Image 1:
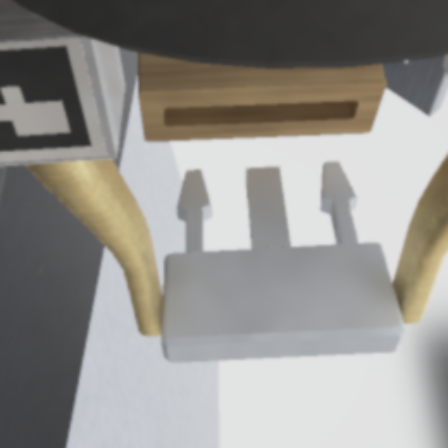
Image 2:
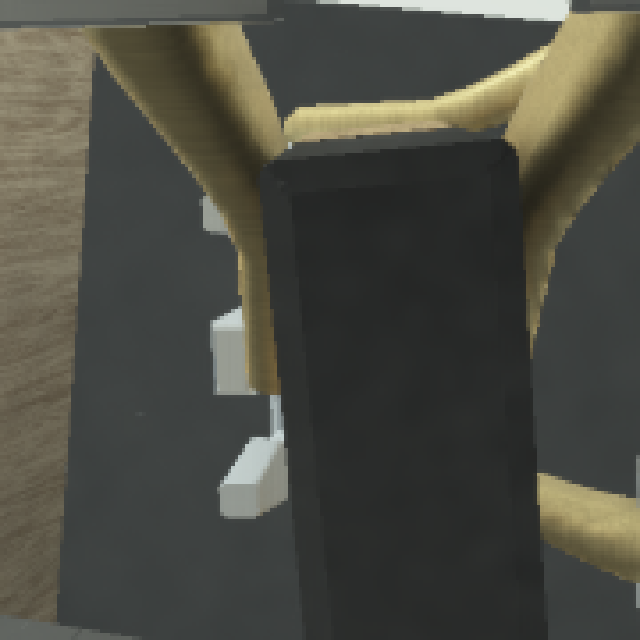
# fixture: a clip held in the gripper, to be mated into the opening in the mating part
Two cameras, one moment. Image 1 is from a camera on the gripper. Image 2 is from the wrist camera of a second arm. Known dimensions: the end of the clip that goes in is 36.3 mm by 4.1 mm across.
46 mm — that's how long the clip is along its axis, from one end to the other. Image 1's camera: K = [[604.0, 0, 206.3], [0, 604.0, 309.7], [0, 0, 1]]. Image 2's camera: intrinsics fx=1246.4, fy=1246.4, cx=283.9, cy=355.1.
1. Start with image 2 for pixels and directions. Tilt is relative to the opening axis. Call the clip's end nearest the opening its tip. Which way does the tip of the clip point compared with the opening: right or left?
Left
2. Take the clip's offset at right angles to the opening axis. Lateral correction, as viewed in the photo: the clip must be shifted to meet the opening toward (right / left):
Right
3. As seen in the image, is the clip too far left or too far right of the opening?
Too far left
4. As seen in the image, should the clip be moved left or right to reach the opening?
Right
